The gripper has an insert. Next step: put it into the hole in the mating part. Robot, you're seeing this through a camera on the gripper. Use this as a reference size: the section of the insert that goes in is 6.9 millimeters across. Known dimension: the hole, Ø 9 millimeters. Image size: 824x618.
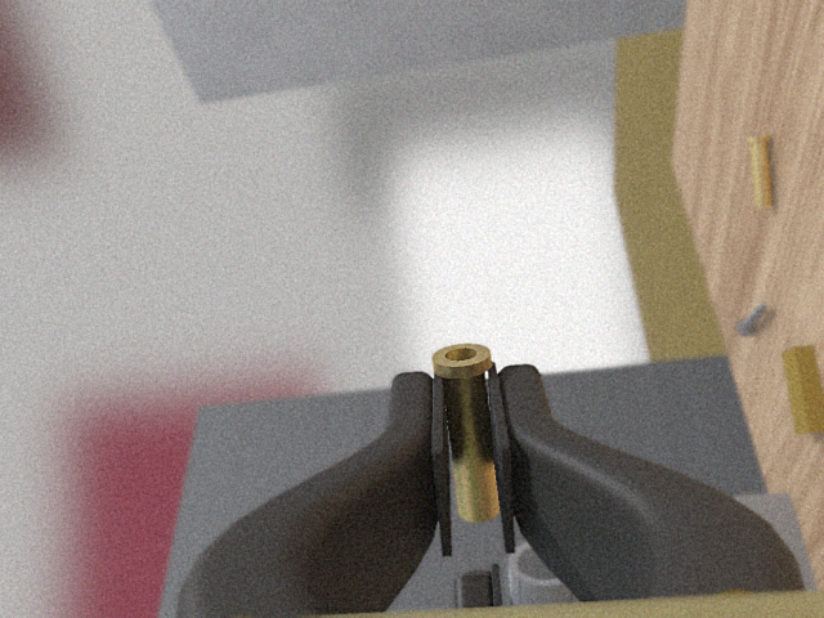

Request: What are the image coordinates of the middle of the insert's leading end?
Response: (479, 510)
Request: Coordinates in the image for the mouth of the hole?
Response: (544, 561)
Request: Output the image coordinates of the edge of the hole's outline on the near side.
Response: (546, 579)
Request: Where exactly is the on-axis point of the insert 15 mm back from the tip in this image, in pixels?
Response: (469, 430)
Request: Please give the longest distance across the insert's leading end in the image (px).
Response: 41
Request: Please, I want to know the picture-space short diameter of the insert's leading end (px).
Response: 24
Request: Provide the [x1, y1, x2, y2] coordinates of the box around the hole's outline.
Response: [517, 545, 571, 579]
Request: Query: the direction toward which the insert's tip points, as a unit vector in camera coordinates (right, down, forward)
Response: [0.13, 0.94, 0.32]
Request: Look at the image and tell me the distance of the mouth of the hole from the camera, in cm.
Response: 14.1 cm
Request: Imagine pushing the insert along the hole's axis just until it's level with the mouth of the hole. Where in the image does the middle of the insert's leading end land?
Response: (482, 559)
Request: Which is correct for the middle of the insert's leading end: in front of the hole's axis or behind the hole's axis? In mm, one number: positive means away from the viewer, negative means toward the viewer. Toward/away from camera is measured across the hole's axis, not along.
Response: 0.9
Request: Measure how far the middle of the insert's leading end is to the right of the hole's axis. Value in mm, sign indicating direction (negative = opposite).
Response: -10.4
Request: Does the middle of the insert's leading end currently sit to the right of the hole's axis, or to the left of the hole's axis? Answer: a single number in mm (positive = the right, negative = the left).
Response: -10.4
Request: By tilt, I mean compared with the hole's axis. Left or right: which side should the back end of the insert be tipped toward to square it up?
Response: Right
